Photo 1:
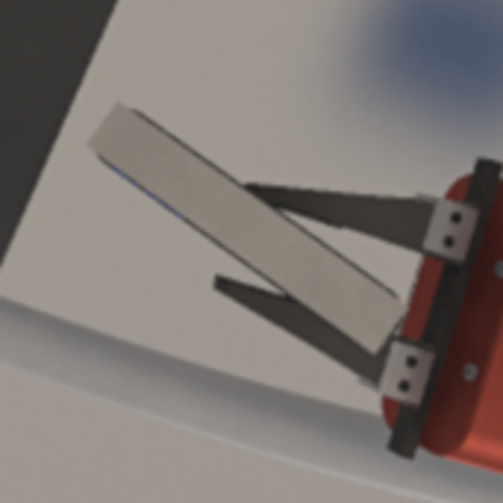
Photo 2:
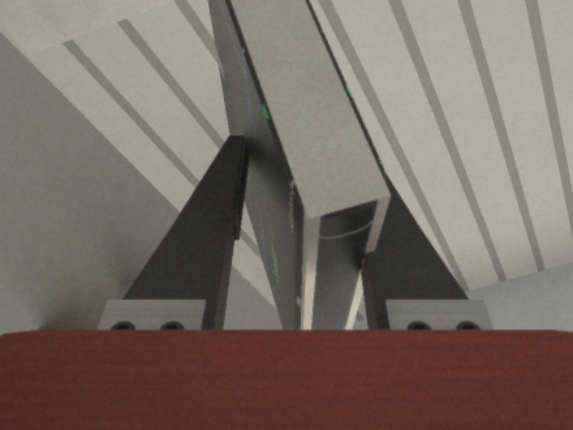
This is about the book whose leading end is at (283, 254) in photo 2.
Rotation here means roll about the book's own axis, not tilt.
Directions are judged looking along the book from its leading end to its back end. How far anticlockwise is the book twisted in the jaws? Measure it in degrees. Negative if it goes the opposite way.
-17

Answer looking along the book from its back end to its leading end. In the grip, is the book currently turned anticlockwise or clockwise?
anticlockwise

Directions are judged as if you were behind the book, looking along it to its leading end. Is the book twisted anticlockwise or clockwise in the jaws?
anticlockwise
